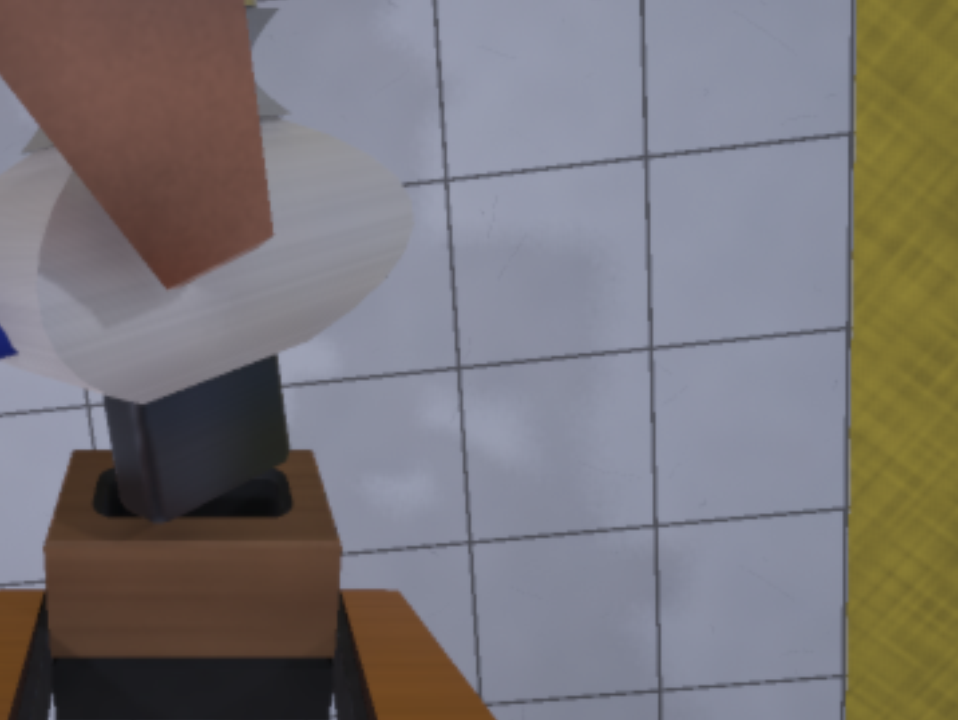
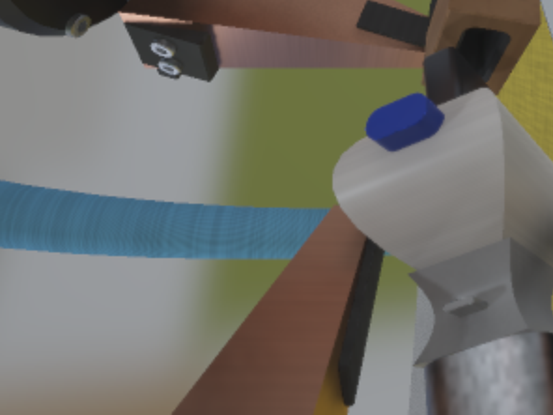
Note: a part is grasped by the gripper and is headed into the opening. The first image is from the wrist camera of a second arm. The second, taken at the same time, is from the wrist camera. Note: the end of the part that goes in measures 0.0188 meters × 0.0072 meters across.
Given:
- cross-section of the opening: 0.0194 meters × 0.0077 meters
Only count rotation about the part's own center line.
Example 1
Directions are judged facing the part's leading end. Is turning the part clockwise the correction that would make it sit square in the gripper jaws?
No
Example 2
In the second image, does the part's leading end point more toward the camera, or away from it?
Away
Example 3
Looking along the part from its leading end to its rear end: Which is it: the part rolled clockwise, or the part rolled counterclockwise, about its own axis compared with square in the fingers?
Clockwise
